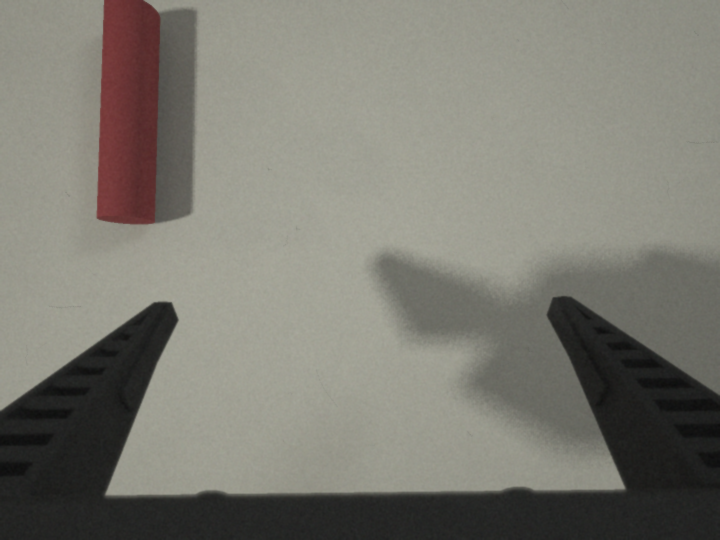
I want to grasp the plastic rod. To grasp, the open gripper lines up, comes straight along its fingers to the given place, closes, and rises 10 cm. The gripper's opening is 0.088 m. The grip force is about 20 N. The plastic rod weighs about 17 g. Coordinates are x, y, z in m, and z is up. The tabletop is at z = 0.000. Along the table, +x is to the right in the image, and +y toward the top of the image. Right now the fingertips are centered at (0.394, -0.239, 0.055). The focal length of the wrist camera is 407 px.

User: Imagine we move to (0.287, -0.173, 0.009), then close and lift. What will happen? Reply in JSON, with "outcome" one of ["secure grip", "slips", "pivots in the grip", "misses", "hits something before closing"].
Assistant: {"outcome": "secure grip"}

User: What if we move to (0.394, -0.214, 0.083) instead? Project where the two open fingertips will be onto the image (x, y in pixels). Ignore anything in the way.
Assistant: (105, 171) and (620, 163)

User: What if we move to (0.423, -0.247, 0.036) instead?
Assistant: (307, 336) and (621, 332)

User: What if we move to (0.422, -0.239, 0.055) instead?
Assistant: (290, 310) and (664, 305)
